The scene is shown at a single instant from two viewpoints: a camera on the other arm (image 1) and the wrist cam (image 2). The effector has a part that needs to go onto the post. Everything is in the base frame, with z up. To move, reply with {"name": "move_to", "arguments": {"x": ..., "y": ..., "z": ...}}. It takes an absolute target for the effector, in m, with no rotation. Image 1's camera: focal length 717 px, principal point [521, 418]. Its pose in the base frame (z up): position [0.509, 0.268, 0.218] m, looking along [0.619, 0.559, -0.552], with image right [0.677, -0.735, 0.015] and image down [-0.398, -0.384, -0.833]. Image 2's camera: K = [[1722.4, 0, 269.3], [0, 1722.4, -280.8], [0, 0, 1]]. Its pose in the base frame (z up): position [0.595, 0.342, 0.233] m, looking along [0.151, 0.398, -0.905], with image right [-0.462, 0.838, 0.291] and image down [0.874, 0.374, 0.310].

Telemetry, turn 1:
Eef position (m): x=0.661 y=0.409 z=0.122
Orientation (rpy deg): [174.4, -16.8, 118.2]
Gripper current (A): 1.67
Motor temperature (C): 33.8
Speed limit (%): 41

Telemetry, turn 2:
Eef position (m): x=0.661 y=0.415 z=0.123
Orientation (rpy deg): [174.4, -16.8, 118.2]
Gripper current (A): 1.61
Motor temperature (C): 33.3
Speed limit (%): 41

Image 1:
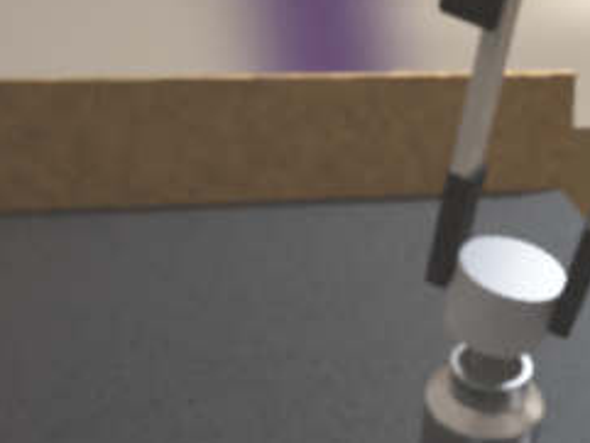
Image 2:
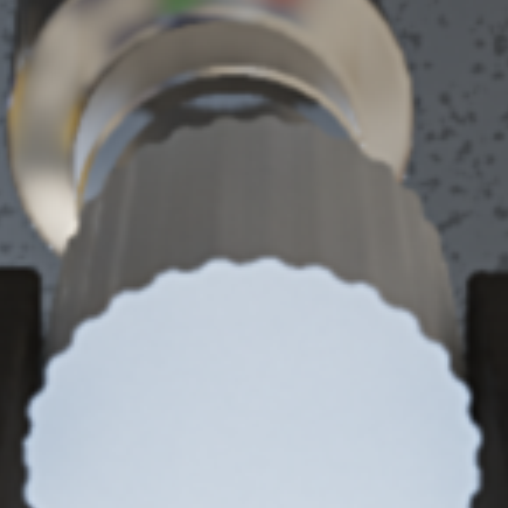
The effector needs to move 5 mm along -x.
{"name": "move_to", "arguments": {"x": 0.656, "y": 0.415, "z": 0.123}}

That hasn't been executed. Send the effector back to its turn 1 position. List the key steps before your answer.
Now at x=0.661 y=0.415 z=0.123
Move by x=0.000 y=-0.006 z=-0.001
x: 0.661 + 0.000 = 0.661
y: 0.415 - 0.006 = 0.409
z: 0.123 - 0.001 = 0.122
So: {"name": "move_to", "arguments": {"x": 0.661, "y": 0.409, "z": 0.122}}

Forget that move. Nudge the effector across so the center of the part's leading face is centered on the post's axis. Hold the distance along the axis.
{"name": "move_to", "arguments": {"x": 0.662, "y": 0.414, "z": 0.123}}
